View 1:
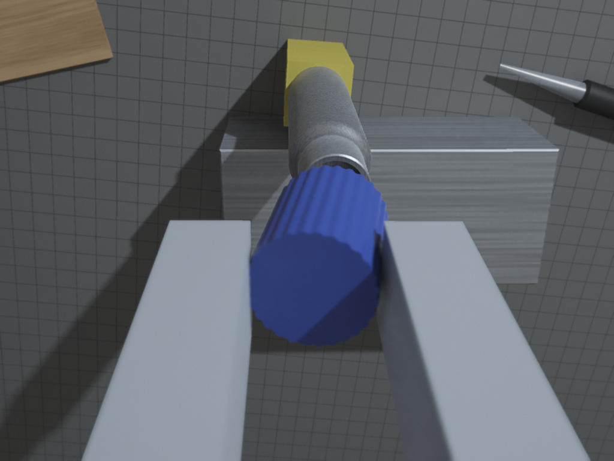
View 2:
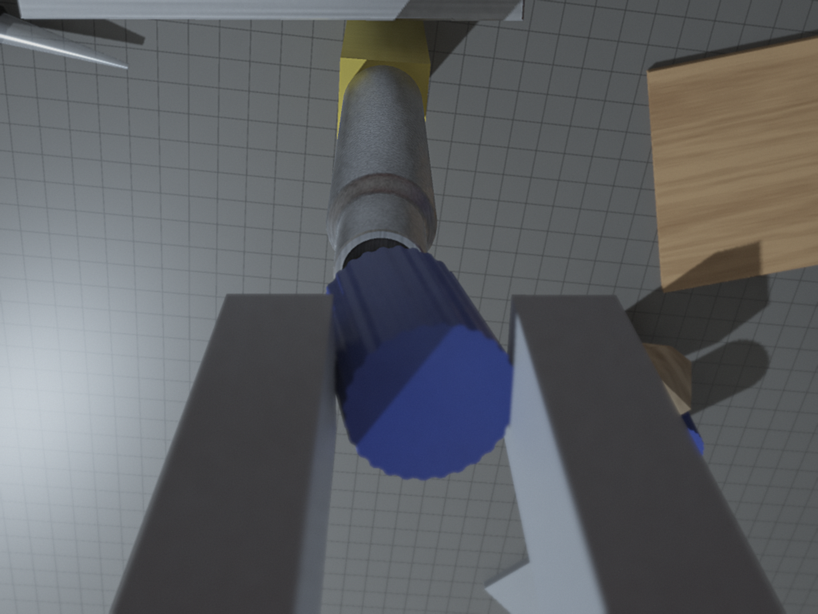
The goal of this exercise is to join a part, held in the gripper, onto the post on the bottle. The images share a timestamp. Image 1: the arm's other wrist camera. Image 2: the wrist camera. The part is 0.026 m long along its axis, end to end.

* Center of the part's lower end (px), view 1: [331, 217]
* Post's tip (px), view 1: [335, 189]
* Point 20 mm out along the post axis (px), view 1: [342, 226]
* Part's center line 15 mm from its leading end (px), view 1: [320, 257]
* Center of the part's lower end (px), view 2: [392, 315]
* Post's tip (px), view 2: [381, 273]
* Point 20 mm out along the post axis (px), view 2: [380, 338]
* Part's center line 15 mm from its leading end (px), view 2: [413, 363]
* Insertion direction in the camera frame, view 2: [-0.03, -0.49, 0.87]
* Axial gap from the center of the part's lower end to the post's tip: 14 mm
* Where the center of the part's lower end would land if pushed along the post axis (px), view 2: [391, 270]
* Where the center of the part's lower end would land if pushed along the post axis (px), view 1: [327, 191]
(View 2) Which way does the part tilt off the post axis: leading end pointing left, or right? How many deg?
Left, 10°
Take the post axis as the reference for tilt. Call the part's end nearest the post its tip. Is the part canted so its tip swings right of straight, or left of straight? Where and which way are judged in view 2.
Left
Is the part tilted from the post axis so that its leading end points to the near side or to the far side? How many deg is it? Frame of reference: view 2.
Far side, 5°
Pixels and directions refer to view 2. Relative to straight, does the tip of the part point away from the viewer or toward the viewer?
away
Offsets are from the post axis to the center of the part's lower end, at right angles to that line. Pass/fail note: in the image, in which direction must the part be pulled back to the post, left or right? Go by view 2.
Left
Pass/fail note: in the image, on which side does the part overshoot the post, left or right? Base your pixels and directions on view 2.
Right
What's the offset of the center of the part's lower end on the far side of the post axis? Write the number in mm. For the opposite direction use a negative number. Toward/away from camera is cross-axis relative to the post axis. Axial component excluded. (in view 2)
-1
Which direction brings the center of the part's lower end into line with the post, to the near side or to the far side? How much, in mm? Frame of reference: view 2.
Far side, 1 mm
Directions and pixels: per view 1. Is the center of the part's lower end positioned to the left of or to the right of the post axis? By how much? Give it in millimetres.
Left, 2 mm
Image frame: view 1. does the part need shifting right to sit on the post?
yes
